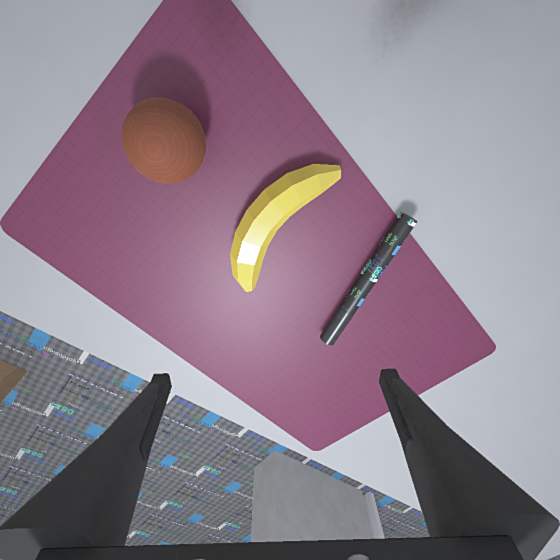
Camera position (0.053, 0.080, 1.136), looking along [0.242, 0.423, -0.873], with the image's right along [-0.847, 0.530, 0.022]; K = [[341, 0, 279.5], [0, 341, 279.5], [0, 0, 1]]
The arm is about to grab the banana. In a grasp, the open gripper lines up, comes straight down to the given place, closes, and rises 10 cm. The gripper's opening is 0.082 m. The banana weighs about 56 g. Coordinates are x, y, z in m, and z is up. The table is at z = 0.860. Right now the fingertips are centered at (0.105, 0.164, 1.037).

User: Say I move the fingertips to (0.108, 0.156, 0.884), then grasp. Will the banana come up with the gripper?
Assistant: No.

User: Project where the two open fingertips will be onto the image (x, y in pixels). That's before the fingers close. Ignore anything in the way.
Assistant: (211, 227) and (316, 226)

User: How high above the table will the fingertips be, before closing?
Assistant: 0.024 m

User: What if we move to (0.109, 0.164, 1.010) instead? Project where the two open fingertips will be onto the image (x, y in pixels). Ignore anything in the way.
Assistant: (180, 338) and (355, 335)

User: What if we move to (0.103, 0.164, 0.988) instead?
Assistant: (198, 307) and (357, 305)

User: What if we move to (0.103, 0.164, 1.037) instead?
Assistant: (175, 377) and (384, 373)

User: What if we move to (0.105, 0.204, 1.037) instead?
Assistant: (231, 434) and (415, 430)
